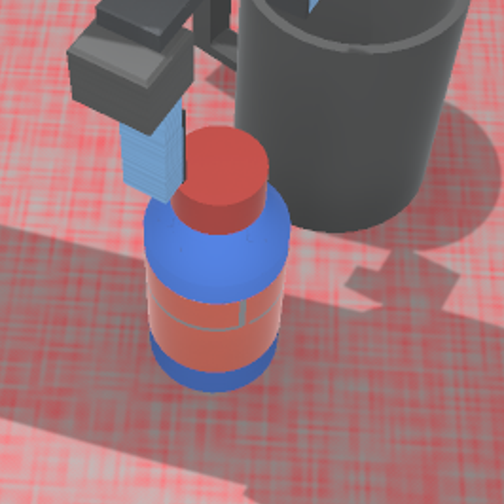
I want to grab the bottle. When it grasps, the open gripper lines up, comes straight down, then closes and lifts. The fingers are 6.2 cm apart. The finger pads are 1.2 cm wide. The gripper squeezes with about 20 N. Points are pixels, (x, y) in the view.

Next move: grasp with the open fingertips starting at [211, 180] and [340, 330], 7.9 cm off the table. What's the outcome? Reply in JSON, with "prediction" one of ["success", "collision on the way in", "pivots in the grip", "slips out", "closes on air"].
{"prediction": "collision on the way in"}
